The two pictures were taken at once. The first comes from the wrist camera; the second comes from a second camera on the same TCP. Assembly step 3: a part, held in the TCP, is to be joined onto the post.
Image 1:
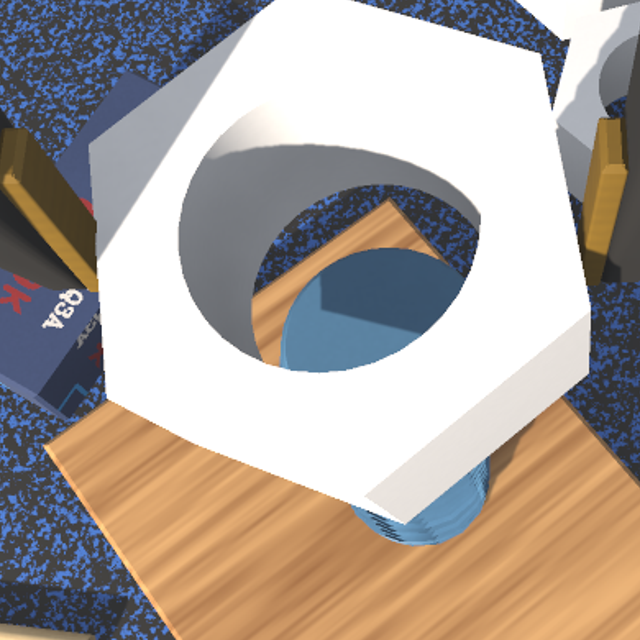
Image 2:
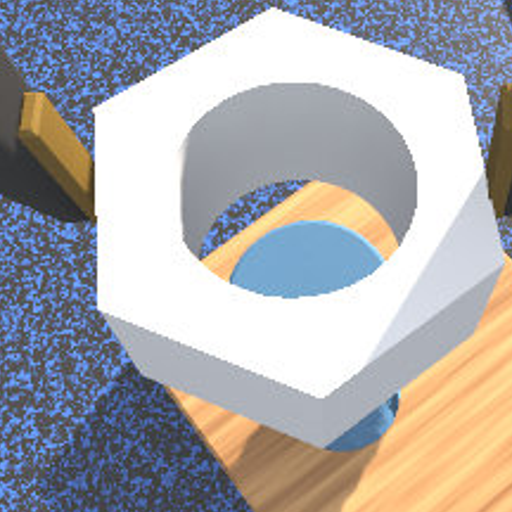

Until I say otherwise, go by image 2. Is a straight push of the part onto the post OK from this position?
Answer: No. Tilt the part's back end 6.2° left and 2.7° toward the camera, pivoting on its lower end. Then push it straight on.
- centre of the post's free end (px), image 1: (385, 341)
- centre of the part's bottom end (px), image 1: (373, 300)
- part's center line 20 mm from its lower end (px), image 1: (328, 224)
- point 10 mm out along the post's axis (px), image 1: (376, 306)
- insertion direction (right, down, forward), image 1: [0.03, 0.32, 0.95]
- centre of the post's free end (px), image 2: (309, 298)
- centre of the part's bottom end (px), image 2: (300, 268)
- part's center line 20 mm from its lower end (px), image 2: (294, 185)
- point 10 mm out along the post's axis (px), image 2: (300, 272)
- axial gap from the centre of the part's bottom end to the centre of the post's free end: 11 mm
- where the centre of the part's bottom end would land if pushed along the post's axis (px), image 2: (310, 298)
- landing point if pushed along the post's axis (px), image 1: (383, 341)
